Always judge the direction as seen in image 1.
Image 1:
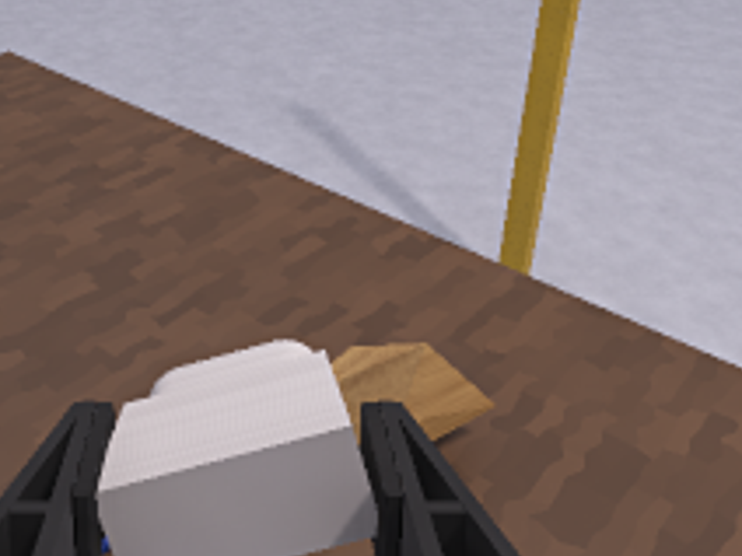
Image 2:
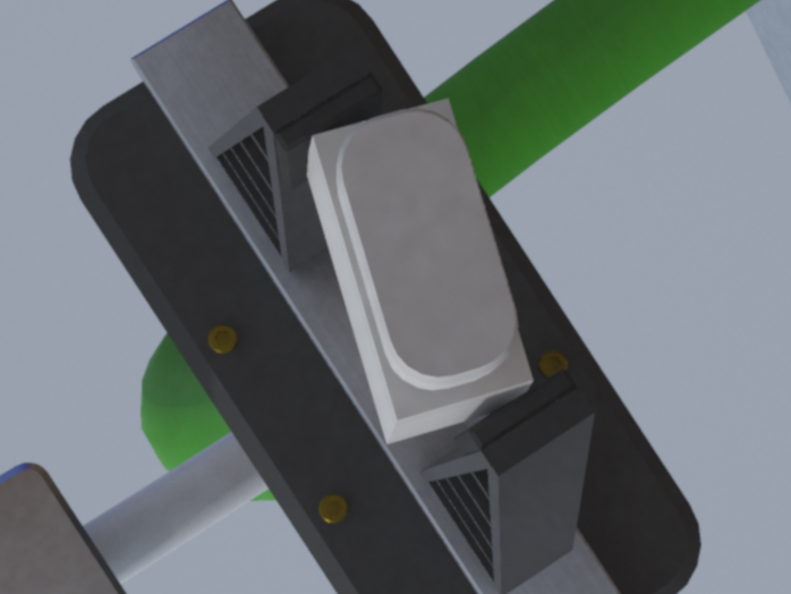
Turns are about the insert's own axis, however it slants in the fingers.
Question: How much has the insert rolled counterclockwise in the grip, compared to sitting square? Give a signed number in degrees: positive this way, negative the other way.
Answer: 17

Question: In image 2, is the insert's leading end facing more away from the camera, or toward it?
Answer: Toward

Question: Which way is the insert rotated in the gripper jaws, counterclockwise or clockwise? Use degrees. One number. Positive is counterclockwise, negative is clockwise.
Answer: 17

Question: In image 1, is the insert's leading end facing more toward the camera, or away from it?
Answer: Away
